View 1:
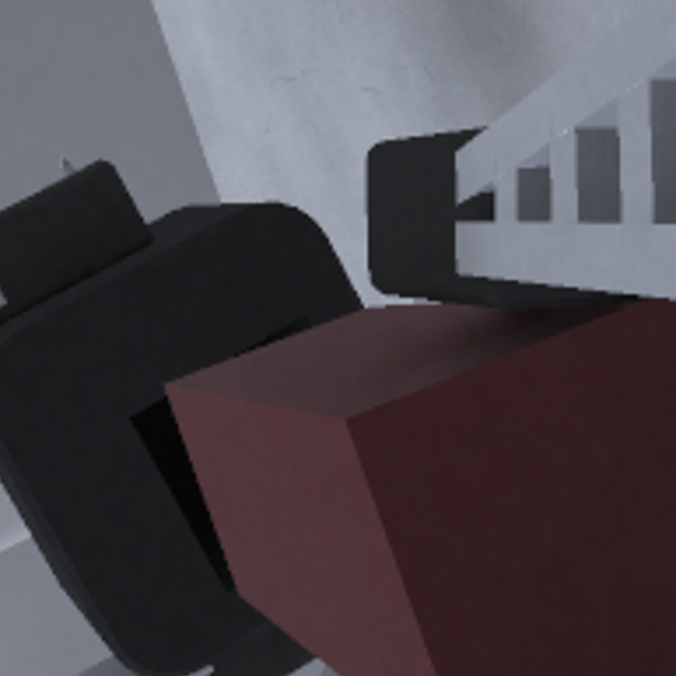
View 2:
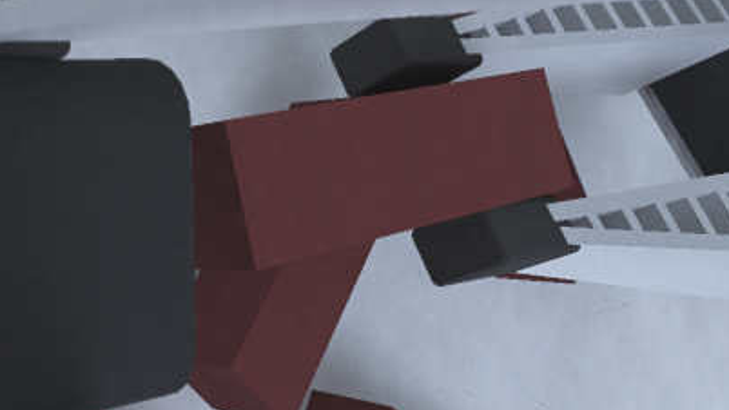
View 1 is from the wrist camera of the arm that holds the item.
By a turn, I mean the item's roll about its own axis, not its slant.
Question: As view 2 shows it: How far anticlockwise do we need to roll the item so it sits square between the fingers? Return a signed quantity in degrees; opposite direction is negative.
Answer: +17

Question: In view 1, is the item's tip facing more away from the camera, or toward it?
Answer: away

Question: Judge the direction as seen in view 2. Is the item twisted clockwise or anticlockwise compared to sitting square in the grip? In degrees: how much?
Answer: clockwise, 17 degrees

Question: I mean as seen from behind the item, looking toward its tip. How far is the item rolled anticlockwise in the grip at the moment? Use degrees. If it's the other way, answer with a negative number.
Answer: +17

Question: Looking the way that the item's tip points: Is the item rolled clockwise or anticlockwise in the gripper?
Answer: anticlockwise
